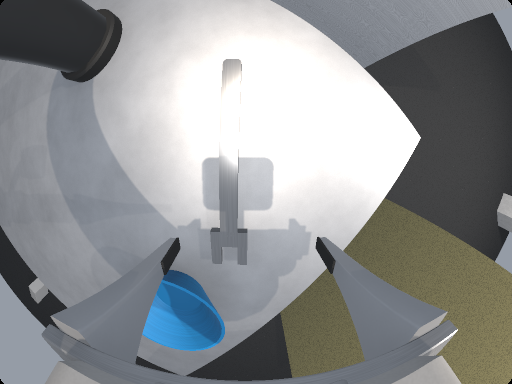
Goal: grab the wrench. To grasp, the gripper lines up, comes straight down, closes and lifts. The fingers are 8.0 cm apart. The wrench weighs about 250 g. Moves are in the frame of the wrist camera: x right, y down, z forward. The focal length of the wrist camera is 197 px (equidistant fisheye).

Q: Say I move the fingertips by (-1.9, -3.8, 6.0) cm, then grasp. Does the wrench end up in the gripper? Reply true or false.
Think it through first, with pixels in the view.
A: Open fingertips: (184, 182) and (274, 182)
Their height above the table: 0.6 cm
Way in: clear.
The fingers overlap it by 0.3 cm from their tips.
Width at the pads: 1.5 cm
Once gripped, the pads press on it head-on.
Weight: about 250 g
Center of mass: (228, 178), 0.3 cm horizontally from the middle of where it's gripped
The pads can hold that.
Answer: true

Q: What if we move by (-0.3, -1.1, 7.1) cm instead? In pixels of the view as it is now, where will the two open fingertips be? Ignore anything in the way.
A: (205, 212) and (290, 212)

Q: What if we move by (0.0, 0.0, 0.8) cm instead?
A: (184, 239) and (312, 238)

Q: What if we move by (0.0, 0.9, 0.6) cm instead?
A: (184, 253) and (312, 252)

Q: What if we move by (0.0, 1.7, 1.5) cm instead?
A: (190, 261) and (307, 260)

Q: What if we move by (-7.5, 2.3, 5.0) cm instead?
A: (130, 247) and (209, 253)

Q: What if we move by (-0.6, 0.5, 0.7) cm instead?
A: (175, 247) and (302, 247)

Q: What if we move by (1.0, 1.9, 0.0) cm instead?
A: (198, 274) and (329, 270)

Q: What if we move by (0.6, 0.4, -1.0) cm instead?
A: (184, 254) and (331, 252)
